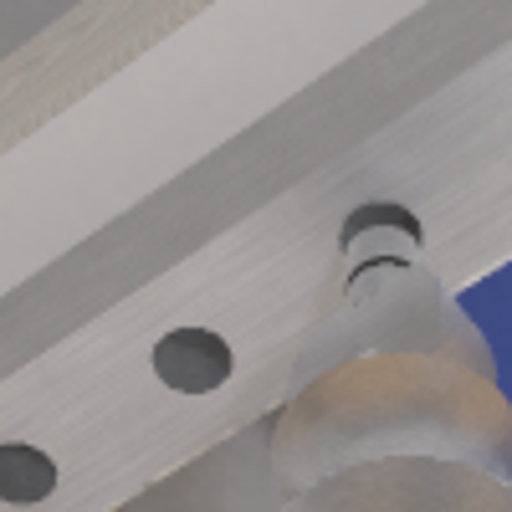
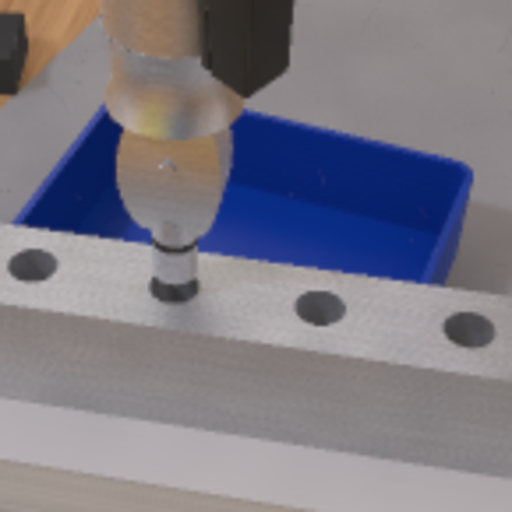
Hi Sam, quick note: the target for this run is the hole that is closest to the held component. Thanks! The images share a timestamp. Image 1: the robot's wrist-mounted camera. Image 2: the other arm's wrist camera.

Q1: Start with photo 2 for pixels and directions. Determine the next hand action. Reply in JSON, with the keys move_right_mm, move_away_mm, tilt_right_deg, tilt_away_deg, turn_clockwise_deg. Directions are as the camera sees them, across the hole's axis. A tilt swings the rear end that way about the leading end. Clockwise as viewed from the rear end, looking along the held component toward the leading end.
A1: {"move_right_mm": -0.2, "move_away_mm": -0.2, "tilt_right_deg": -1, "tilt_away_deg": 1, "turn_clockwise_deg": 0}
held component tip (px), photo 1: (382, 256)
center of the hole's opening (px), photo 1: (381, 238)
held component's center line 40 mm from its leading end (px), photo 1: (396, 448)
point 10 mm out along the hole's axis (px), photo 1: (385, 277)
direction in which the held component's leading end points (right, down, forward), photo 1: [-0.05, -0.49, 0.87]
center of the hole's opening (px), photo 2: (174, 286)
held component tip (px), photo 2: (175, 270)
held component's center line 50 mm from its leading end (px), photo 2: (174, 55)
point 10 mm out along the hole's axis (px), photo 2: (173, 249)
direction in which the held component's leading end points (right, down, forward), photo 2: [-0.03, 0.58, 0.81]
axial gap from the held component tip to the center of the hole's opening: 4 mm
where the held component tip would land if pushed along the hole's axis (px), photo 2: (175, 285)
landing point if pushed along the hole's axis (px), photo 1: (381, 240)
